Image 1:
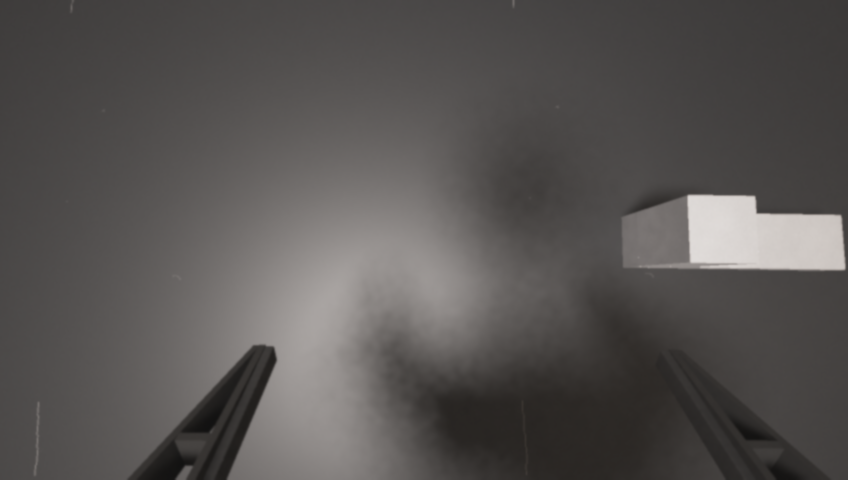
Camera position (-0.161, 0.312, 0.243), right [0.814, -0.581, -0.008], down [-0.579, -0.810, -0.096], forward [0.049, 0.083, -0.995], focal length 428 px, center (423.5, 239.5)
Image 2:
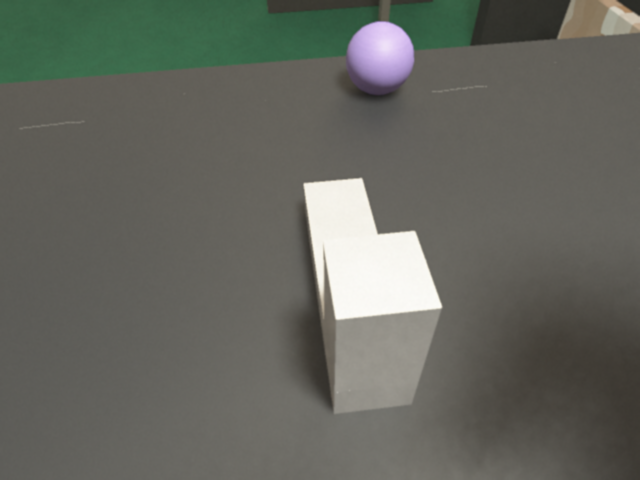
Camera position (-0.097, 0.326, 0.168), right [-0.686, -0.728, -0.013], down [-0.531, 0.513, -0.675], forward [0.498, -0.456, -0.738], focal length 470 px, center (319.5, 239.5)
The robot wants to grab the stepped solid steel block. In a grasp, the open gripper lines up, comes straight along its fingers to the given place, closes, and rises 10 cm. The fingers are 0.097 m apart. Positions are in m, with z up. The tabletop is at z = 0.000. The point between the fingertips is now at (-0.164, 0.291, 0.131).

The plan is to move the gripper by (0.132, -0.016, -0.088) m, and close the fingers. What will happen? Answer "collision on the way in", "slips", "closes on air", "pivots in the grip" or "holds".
holds

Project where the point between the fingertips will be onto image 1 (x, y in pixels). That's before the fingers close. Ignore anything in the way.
(694, 184)

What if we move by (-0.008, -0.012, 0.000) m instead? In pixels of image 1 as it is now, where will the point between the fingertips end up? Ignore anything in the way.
(468, 413)

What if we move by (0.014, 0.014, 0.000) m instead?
(479, 277)

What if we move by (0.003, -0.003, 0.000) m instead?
(483, 359)

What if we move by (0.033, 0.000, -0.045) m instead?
(527, 280)

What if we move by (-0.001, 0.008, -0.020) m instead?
(440, 322)

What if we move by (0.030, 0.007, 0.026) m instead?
(576, 257)
